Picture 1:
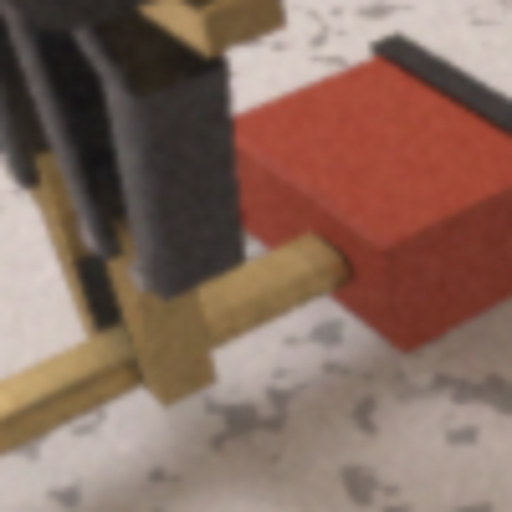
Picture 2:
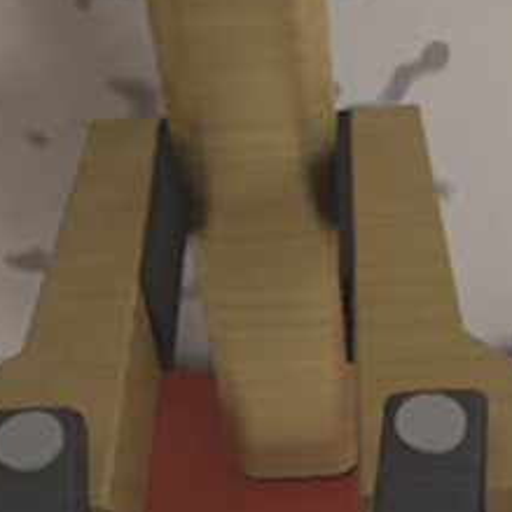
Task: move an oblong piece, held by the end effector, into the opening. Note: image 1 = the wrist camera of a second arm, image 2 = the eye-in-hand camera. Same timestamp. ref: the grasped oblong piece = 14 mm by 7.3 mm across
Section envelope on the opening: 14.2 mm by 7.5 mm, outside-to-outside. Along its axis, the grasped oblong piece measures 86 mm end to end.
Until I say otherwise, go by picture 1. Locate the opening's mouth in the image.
(334,259)

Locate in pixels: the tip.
(327,259)

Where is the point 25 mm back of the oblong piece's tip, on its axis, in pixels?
(214,314)

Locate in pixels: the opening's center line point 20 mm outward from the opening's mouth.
(245,302)

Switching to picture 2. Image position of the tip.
(296,448)

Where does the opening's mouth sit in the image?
(298,451)

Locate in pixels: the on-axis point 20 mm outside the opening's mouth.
(281,327)

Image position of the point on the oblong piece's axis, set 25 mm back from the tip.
(274,286)

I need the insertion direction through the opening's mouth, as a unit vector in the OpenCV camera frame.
[0.05, 0.72, 0.69]

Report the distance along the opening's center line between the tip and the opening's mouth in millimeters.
2 mm

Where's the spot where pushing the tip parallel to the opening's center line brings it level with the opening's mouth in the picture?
(297,457)

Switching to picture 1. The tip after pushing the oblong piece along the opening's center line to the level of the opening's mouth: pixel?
(334,255)

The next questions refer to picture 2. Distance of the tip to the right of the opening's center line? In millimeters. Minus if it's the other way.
0

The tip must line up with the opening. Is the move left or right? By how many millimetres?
0 mm

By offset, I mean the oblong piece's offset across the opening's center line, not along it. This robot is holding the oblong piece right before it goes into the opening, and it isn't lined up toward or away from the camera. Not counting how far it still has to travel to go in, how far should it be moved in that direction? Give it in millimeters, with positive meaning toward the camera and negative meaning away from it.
-1 mm

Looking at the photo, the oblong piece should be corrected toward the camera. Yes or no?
No
